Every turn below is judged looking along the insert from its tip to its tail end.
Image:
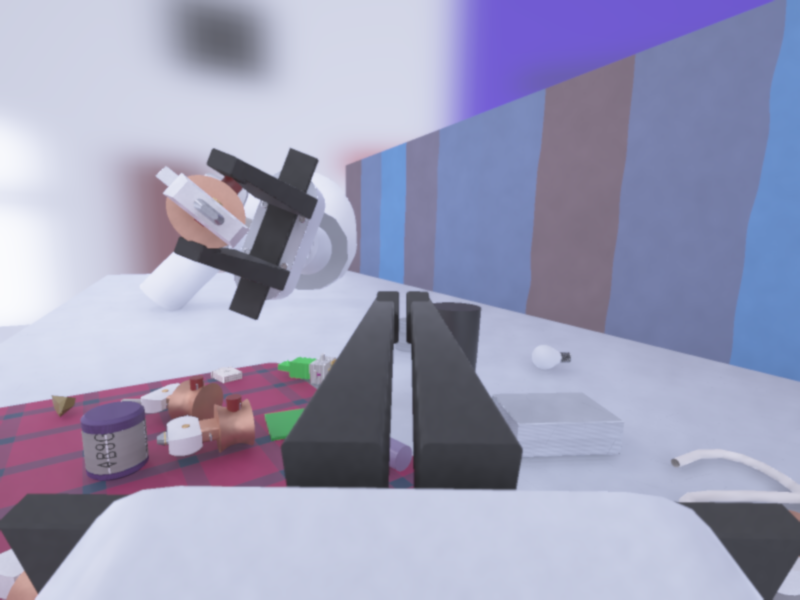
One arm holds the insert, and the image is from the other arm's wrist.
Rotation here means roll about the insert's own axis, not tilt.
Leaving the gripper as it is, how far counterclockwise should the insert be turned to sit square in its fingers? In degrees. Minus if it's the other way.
19
